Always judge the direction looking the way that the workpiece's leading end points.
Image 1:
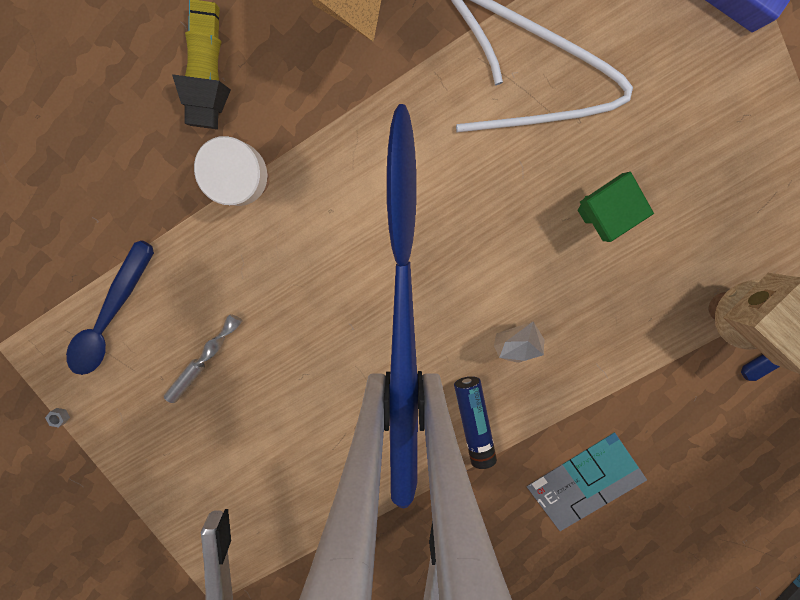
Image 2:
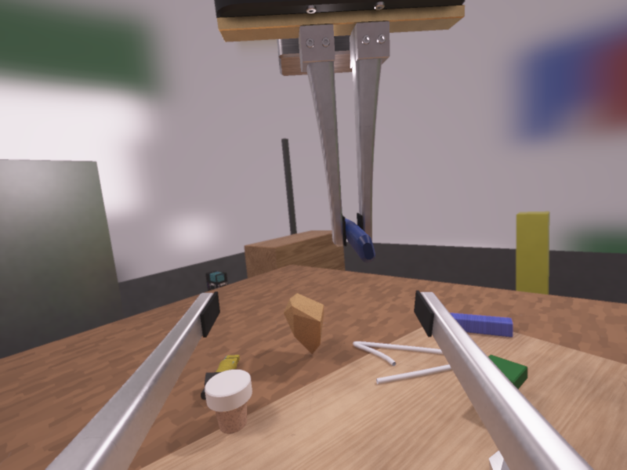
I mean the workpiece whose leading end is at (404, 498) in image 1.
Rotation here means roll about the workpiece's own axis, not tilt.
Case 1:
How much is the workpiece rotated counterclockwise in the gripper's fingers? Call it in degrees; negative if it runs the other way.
-12
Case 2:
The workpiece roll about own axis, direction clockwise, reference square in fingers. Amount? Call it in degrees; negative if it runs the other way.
12
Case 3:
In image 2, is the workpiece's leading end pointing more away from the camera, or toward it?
toward
